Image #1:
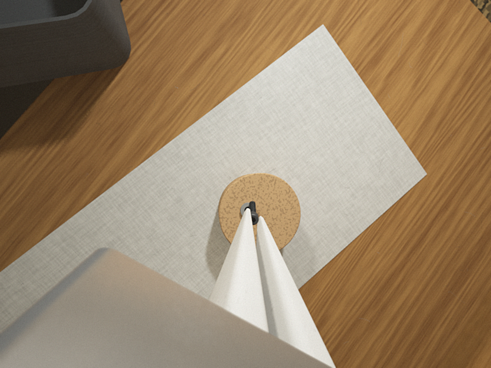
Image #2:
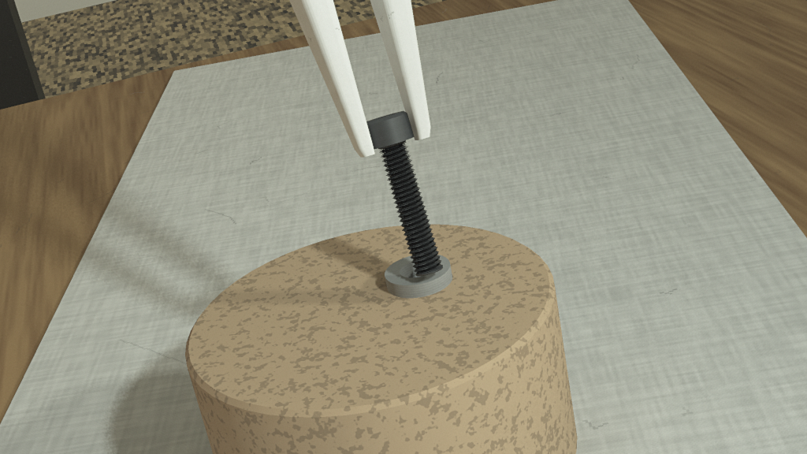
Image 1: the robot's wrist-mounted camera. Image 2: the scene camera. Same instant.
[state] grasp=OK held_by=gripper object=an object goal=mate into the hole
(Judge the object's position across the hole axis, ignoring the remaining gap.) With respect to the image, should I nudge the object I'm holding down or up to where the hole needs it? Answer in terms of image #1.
down
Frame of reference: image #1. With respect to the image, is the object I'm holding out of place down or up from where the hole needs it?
up
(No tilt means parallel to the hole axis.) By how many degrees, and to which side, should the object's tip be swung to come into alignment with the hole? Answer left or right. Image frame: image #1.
9.0 degrees, left
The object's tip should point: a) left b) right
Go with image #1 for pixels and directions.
a
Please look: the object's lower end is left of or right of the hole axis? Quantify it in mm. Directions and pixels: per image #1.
Right, 3.2 mm
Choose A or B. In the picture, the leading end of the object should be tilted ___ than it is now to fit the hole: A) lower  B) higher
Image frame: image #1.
A
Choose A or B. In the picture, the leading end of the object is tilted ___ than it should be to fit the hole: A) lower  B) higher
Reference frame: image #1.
B
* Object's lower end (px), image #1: (252, 203)
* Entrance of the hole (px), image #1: (248, 210)
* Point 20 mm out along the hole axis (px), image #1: (252, 214)
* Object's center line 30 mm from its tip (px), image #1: (252, 218)
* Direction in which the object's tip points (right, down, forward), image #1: [0.03, -0.29, 0.96]
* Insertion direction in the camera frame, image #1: [-0.14, -0.02, 0.99]
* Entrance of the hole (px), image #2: (417, 269)
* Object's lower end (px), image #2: (429, 272)
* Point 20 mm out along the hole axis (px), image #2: (399, 181)
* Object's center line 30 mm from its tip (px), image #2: (387, 128)
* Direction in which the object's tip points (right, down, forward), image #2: [0.28, 0.95, 0.13]
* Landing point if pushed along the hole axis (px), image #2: (431, 280)
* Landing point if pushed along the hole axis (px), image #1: (251, 203)
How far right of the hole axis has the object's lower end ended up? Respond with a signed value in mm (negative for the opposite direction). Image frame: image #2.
2.3
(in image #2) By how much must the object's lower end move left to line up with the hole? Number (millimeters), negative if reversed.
2.3
